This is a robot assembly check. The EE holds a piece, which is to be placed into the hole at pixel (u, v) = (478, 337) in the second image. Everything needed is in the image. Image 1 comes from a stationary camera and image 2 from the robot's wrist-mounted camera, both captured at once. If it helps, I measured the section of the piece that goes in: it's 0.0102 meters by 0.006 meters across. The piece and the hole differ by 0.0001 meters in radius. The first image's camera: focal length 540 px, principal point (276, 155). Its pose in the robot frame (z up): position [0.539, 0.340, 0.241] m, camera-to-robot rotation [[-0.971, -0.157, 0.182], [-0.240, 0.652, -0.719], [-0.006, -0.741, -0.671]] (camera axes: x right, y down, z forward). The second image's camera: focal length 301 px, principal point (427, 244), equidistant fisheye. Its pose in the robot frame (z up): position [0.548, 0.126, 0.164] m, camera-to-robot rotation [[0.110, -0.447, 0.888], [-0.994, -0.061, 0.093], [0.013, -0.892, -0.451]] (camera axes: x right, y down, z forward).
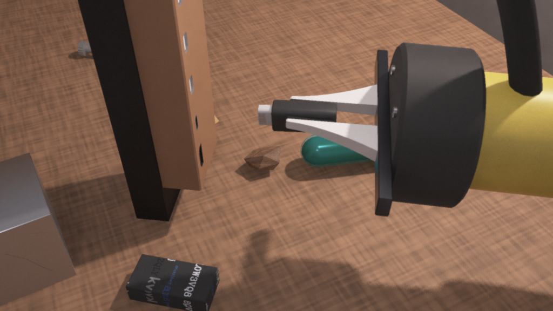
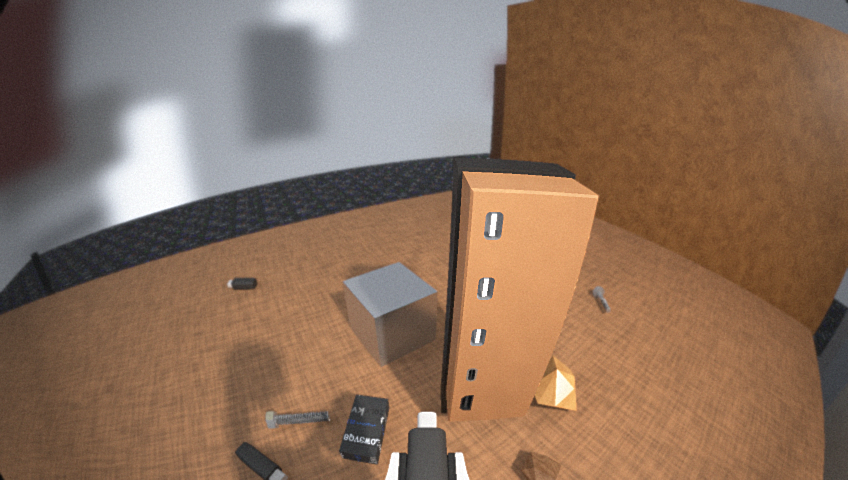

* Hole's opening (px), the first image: (191, 85)
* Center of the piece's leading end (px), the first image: (258, 114)
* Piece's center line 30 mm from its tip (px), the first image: (317, 117)
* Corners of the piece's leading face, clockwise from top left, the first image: (259, 103), (260, 119), (258, 126), (257, 110)
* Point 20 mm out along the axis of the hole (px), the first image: (227, 87)
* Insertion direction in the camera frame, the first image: [-0.99, -0.08, 0.10]
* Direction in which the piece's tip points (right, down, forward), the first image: [-0.99, -0.05, 0.13]
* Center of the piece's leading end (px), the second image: (427, 419)
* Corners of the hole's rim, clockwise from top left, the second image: (472, 329), (486, 328), (483, 345), (469, 346)
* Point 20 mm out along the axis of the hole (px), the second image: (484, 372)
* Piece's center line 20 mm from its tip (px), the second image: (427, 472)
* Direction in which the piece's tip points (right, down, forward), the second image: [0.00, -0.41, 0.91]
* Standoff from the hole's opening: 41 mm
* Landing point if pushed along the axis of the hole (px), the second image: (426, 337)
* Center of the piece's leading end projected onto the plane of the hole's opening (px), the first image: (180, 108)
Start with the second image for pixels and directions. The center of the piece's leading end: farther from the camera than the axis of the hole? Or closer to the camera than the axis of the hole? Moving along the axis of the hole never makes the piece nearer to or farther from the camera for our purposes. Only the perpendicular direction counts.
Closer
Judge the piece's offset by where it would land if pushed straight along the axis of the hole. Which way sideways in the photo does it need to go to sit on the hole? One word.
right
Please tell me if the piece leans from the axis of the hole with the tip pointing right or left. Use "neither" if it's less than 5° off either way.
neither
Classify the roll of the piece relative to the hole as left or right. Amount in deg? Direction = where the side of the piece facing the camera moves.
Left, 1°
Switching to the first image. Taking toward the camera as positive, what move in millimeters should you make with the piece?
-18 mm
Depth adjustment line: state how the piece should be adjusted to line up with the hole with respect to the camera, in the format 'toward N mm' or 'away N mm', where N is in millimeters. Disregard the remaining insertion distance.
away 18 mm
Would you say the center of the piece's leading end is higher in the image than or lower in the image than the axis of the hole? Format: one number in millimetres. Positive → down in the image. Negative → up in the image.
+13
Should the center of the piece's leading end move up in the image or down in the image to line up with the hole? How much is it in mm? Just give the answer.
Up, 13 mm
